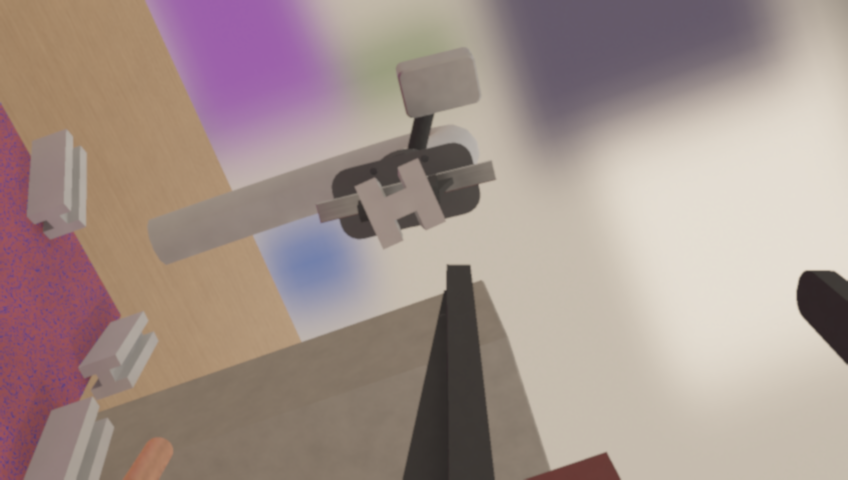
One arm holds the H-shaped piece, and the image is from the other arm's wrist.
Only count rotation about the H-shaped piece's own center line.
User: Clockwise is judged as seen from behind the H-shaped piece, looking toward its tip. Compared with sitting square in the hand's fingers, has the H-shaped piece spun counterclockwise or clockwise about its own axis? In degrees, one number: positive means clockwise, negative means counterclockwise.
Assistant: 10.3
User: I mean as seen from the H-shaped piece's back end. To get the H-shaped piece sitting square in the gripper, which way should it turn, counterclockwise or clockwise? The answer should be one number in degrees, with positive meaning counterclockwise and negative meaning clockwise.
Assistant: 10.3
